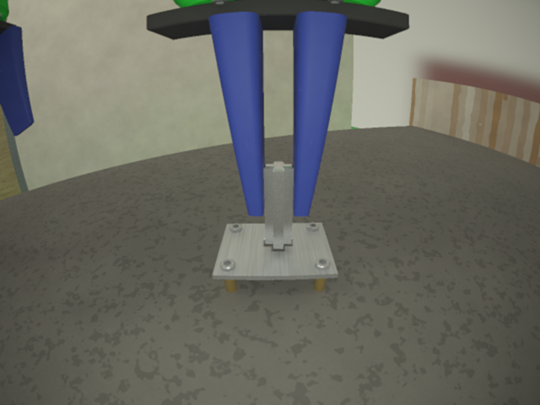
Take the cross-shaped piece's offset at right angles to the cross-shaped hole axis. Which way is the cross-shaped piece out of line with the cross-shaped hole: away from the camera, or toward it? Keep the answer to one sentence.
It is out of line toward the camera.
